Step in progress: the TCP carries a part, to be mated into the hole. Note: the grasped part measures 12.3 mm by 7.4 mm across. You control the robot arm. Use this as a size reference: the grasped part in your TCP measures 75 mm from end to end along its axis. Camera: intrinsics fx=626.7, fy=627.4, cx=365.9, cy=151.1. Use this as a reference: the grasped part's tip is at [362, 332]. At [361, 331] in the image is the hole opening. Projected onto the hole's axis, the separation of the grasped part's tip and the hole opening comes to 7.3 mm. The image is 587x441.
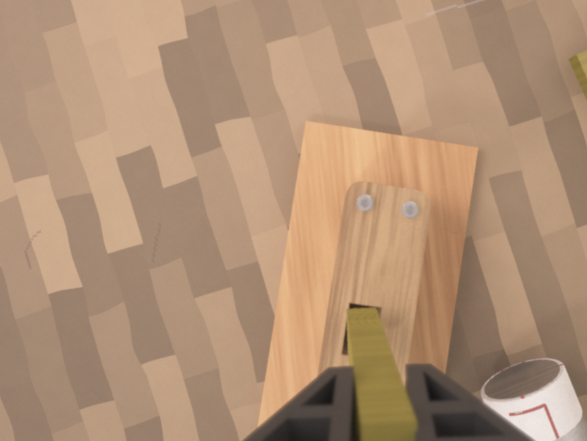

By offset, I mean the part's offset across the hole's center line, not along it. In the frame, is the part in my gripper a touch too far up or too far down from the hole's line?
up

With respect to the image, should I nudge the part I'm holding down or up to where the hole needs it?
down

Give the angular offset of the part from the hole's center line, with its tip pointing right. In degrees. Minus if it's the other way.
-2

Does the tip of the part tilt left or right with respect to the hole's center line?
Left

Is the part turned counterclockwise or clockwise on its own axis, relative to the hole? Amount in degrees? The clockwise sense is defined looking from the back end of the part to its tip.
Counterclockwise, 11°

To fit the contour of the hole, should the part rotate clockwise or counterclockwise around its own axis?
Clockwise
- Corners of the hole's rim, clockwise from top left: [349, 303], [381, 308], [374, 359], [341, 354]
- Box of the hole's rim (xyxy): [341, 303, 381, 359]
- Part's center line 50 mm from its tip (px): [376, 403]
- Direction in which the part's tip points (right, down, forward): [-0.06, 0.05, 1.00]
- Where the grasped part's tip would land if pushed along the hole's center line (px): [361, 326]
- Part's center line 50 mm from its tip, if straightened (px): [366, 405]
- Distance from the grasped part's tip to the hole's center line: 1.3 mm
